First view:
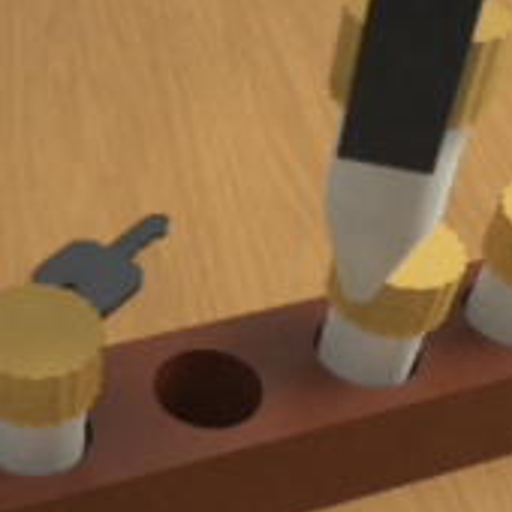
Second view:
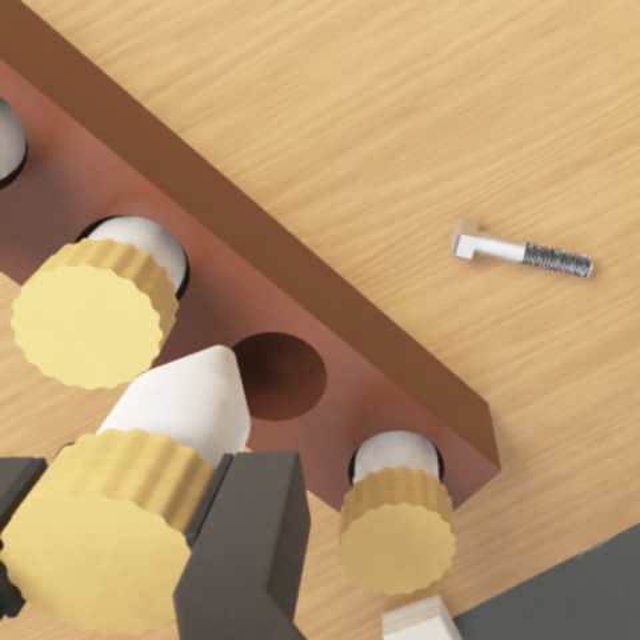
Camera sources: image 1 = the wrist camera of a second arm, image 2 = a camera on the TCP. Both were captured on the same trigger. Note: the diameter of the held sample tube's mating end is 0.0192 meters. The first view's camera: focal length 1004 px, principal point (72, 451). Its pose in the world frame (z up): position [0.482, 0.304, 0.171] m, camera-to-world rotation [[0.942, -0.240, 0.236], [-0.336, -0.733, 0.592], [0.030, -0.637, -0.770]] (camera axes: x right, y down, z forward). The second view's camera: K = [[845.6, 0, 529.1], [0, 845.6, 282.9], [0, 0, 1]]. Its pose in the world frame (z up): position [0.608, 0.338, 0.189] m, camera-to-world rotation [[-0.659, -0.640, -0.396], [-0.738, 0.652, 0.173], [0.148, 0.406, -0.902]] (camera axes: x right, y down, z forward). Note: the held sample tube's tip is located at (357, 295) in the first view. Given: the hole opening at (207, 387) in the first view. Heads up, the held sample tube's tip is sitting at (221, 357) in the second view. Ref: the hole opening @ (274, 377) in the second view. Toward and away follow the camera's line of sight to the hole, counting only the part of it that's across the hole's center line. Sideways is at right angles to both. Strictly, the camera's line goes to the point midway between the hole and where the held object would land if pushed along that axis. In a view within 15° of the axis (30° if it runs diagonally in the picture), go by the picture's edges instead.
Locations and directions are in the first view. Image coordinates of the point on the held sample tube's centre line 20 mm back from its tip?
(383, 189)
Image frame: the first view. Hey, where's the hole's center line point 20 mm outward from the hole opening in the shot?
(222, 313)
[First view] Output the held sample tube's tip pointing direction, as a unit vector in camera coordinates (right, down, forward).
[-0.03, 0.74, 0.67]
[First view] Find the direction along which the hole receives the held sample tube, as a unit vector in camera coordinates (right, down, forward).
[-0.03, 0.64, 0.77]
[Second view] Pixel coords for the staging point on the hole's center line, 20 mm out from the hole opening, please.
(261, 429)
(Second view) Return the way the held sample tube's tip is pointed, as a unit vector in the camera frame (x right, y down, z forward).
[-0.02, -0.46, 0.89]
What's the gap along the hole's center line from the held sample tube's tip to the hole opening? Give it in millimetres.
30.6 mm
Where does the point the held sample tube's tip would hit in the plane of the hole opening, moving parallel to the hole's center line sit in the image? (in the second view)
(248, 284)
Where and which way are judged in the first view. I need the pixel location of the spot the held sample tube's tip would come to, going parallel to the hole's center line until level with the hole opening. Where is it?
(318, 412)
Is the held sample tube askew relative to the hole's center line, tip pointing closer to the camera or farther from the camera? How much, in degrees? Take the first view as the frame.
closer, 8°
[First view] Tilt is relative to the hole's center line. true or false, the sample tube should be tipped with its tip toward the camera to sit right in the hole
false
